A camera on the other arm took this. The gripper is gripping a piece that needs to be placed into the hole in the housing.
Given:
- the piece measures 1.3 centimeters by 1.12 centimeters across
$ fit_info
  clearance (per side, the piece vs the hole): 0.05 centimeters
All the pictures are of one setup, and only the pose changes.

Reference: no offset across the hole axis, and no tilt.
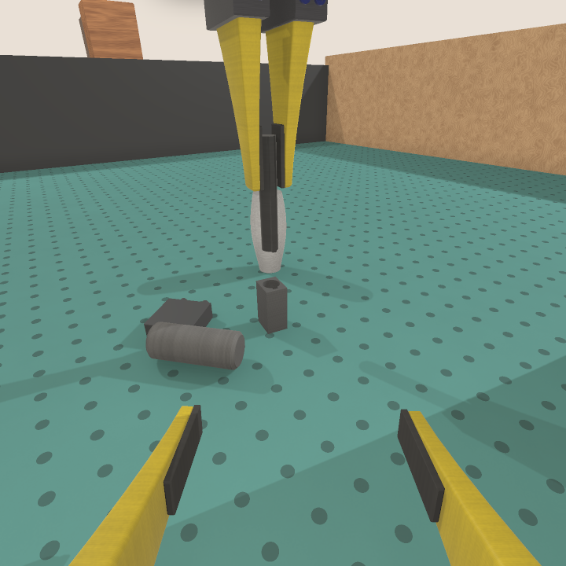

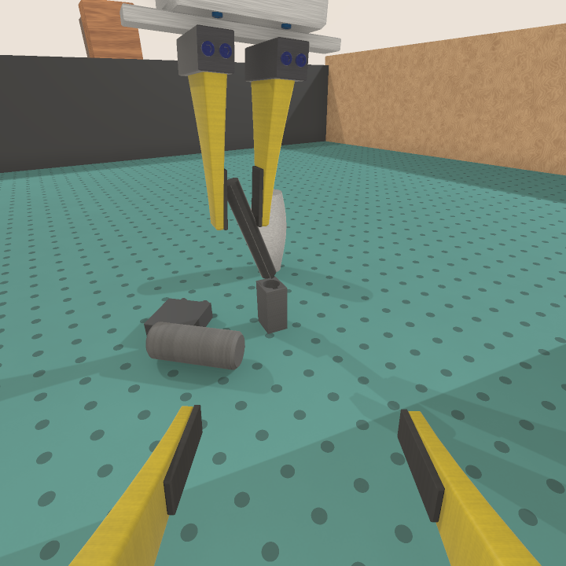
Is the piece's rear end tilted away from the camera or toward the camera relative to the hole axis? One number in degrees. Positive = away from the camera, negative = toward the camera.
-9
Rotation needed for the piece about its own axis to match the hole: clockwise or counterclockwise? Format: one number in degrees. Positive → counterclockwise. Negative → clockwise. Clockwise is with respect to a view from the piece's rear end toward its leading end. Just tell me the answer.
0
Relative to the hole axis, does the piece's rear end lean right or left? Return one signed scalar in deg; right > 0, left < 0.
-18
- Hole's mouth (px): [271, 283]
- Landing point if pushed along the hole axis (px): [269, 281]
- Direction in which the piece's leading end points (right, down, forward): [0.31, 0.75, 0.58]

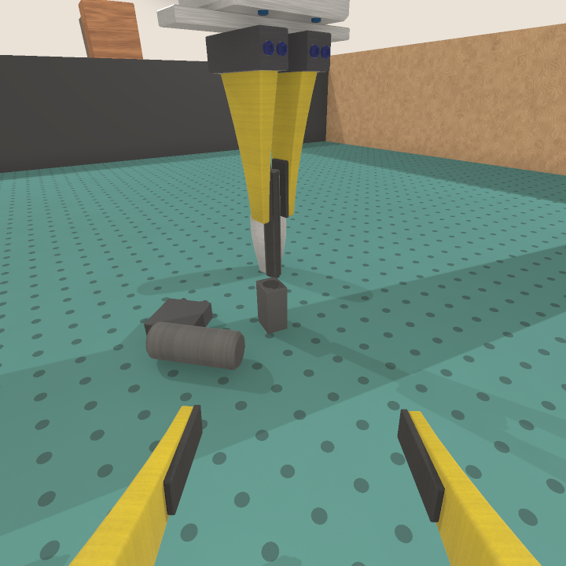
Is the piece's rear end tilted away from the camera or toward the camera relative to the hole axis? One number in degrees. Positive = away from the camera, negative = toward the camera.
0
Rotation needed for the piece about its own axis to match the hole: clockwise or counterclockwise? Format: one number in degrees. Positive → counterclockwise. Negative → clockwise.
+2
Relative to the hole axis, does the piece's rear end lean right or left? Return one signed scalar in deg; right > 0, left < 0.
0
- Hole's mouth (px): [271, 283]
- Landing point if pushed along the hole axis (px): [273, 281]
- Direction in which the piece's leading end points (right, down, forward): [0.02, 0.88, 0.48]

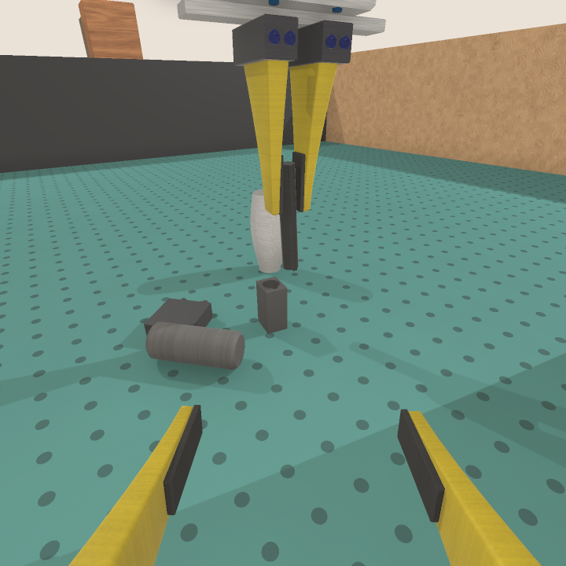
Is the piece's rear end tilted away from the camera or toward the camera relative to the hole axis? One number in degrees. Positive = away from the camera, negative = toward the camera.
-1
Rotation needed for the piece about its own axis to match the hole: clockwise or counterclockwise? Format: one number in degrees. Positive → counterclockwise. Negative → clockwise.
0
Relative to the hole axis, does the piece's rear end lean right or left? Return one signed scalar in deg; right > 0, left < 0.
-2
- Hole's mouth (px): [271, 283]
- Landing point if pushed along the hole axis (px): [290, 279]
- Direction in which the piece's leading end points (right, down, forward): [0.05, 0.87, 0.49]
